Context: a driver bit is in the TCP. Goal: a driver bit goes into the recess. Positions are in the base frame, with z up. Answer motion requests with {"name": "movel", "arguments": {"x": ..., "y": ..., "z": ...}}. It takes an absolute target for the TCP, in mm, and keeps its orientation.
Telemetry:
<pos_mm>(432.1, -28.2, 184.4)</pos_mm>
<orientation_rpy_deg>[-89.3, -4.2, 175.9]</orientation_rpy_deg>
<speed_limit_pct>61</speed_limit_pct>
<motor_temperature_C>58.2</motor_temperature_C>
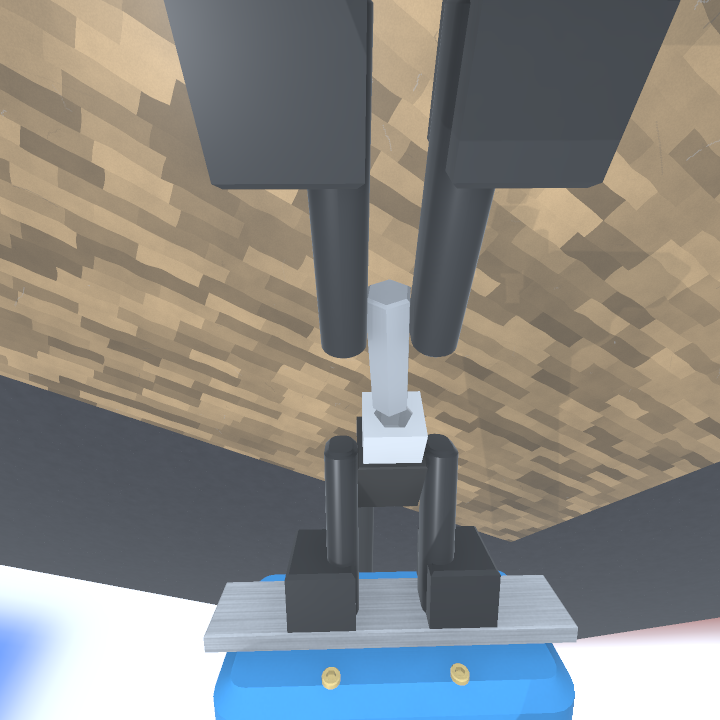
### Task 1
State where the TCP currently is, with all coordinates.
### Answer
(432.1, -28.2, 184.4)
